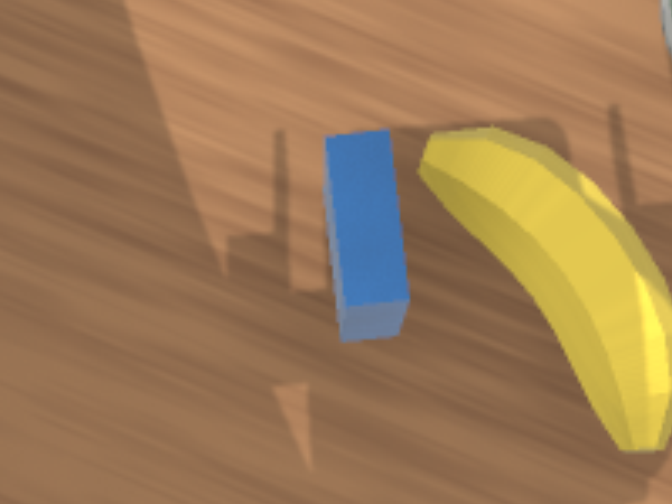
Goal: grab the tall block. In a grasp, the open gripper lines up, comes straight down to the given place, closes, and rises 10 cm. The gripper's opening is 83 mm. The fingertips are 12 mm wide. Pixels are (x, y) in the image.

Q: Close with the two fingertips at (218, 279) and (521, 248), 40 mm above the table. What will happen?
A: It's held firmly, and lifts cleanly.
